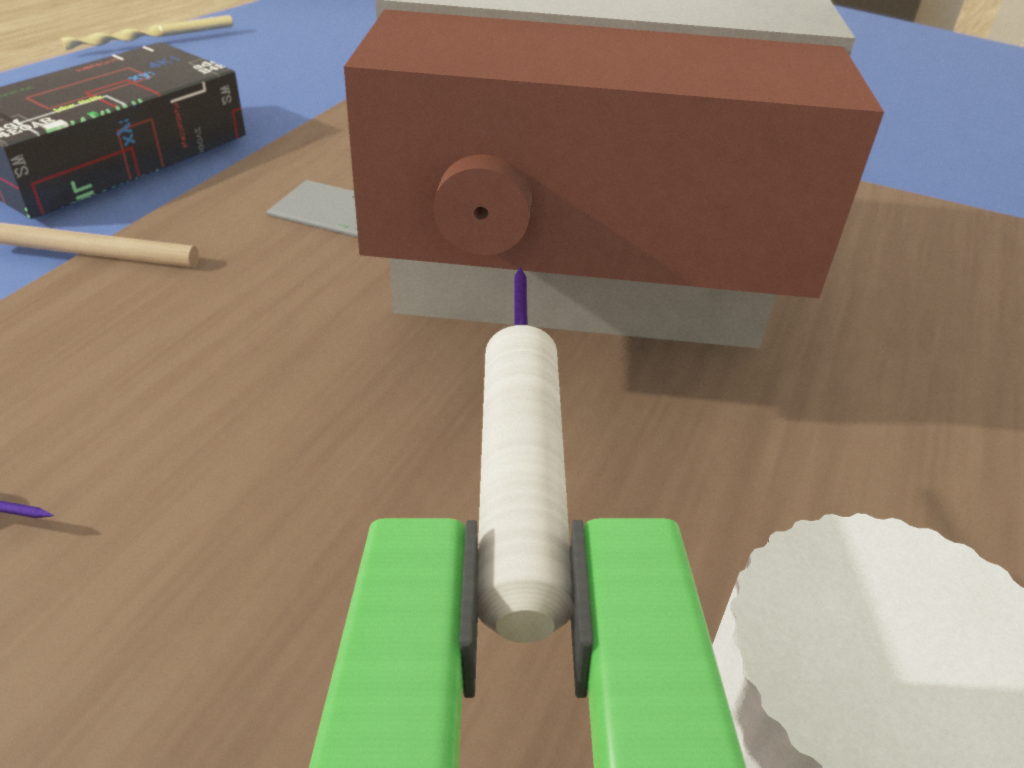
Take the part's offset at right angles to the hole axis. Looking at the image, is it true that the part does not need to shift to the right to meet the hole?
Yes
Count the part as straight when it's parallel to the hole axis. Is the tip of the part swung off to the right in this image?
No.
